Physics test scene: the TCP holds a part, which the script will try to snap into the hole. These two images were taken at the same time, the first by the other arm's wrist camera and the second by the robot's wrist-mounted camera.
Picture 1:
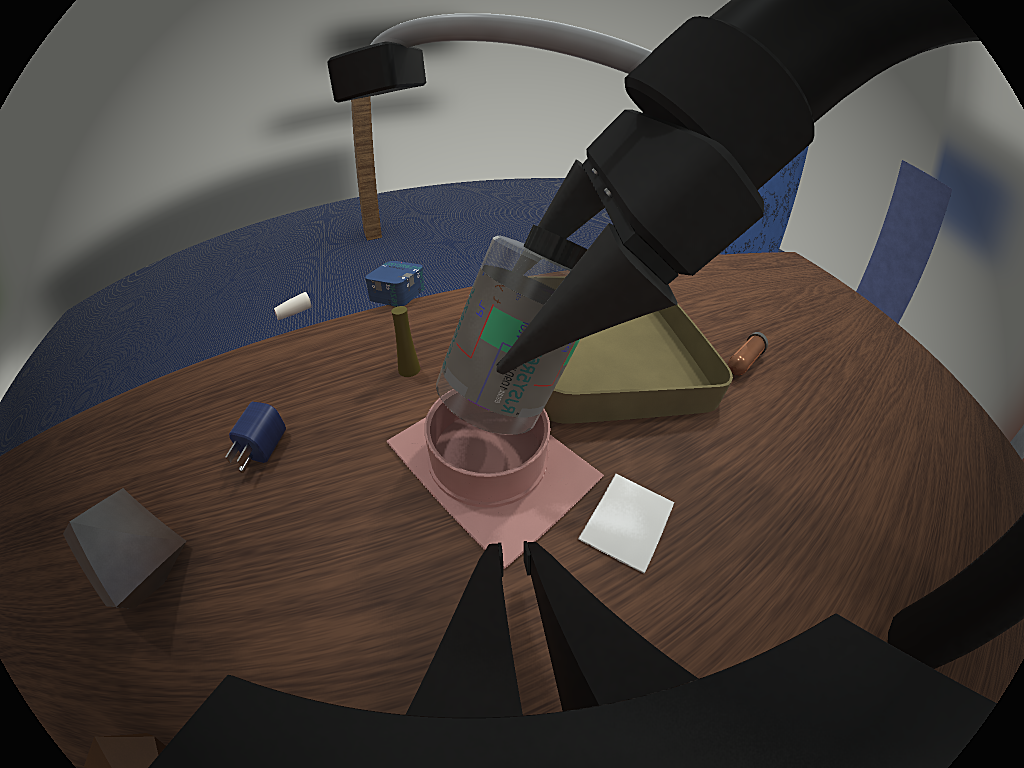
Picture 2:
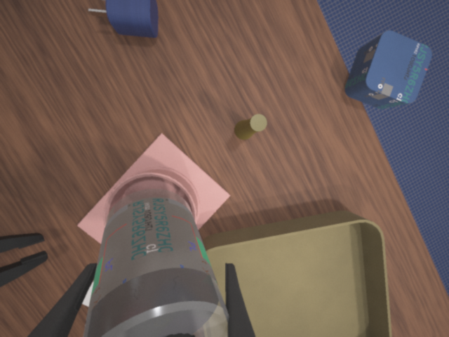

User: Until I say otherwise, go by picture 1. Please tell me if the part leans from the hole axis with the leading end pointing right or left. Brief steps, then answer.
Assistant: Leading end at (486, 402)
50 mm back along its center line: (520, 325)
If it were straight, that would be at (485, 330)
The difference has a component of 36.3 px right
At about 1.97 px/mm, that's 36.3 / 1.97 = 18.4 mm
Its tail end leans asin(18.4 / 50) = 22° that way, so its leading end points left
Answer: left
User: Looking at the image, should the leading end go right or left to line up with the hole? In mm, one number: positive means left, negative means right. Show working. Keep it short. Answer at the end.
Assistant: Leading end at (486, 402), hole at (487, 423)
Gap along the axis ≈ 13.8 mm
Pushed straight in, it lands at (486, 418)
Its miss has a component of 0.8 px left
Scale that way ≈ 1.66 px/mm
Offset = 0.8 / 1.66 = 0.5 mm
Answer: -0.5
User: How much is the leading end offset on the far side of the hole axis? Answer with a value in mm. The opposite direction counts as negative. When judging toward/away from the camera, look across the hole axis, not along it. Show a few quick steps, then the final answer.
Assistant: Picture 1: leading end at (486, 402), hole at (487, 423)
Picture 2: leading end at (151, 222), hole at (150, 217)
Let g be the gap along the axis, d the offset away from picture 1's camera, and s the offset to the right in picture 1
s ≈ -0.5 mm
In picture 1 it looks 12.2 mm out along the axis: 0.66 g + 0.75 d = 12.2
In picture 2 it looks 2.4 mm out along the axis: 0.39 g - 0.65 d + 0.65 s = 2.4
Solving: g = 13.8 mm, d = 4.1 mm
Answer: +4.1
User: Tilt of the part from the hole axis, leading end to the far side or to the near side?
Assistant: near side
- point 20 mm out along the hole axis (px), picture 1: (486, 399)
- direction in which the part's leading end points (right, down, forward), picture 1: [-0.39, 0.82, 0.41]
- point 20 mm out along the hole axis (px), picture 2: (143, 226)
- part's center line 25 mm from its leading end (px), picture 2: (153, 246)
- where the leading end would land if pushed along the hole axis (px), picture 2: (155, 216)
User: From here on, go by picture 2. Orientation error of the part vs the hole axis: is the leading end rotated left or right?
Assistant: left
